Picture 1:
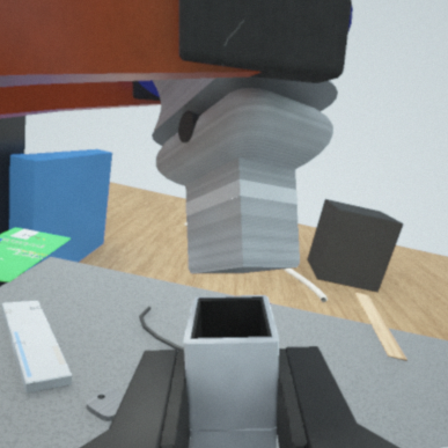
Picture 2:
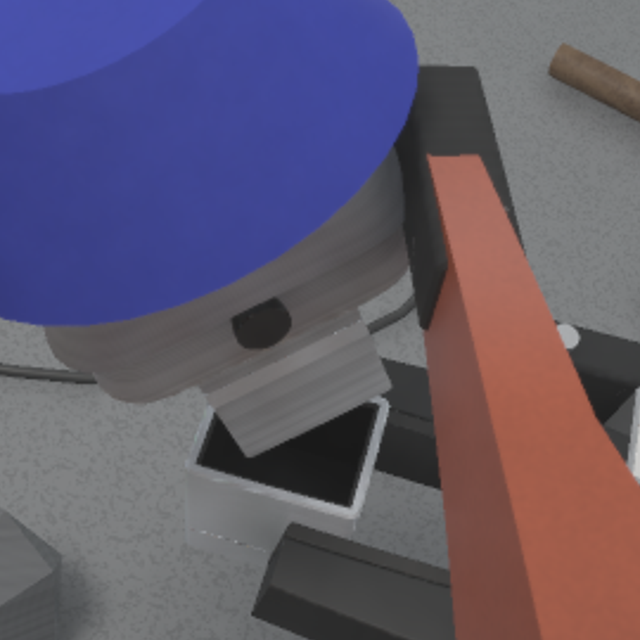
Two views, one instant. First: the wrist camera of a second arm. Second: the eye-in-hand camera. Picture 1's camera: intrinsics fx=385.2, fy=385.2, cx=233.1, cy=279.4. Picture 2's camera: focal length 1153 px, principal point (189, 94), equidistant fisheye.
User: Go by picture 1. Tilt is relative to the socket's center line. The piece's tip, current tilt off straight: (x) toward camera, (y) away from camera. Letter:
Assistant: x
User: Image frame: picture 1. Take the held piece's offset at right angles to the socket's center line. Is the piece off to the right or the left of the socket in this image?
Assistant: The right
